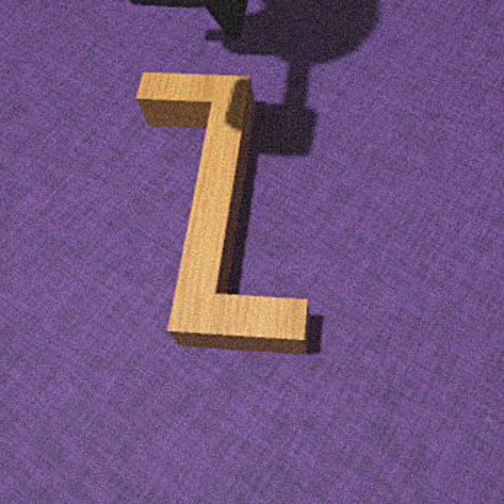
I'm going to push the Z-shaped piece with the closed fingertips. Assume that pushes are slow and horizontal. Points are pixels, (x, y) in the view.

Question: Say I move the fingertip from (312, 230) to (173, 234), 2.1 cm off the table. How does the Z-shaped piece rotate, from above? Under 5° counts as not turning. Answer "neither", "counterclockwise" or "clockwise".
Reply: clockwise
